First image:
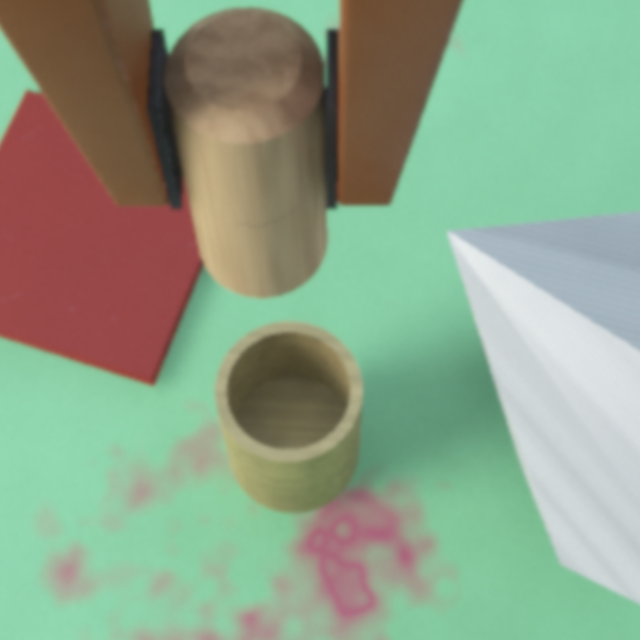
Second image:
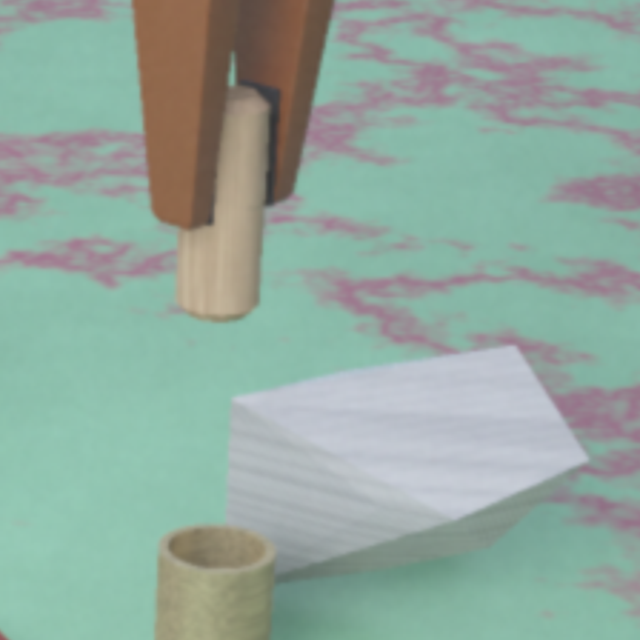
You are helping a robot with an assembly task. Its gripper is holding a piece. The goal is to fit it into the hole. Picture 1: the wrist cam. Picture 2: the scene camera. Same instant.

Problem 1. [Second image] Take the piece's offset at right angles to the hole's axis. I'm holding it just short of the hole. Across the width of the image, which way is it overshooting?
To the left.
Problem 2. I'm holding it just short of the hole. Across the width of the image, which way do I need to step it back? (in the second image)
To the right.
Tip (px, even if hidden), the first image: x=264, y=247
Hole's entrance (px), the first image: x=288, y=389
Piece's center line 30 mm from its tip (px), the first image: x=248, y=103
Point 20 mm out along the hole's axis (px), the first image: x=283, y=336
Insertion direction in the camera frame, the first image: [0.00, 0.41, 0.91]
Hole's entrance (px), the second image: x=217, y=548
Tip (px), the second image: x=217, y=312
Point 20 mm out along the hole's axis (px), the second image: x=222, y=441
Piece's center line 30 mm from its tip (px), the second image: x=224, y=135
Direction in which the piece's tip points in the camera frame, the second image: [0.00, 0.91, 0.42]
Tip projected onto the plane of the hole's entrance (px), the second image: x=204, y=547
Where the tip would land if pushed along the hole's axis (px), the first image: x=278, y=378
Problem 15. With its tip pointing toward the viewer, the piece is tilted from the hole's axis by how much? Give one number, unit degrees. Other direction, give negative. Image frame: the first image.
+1
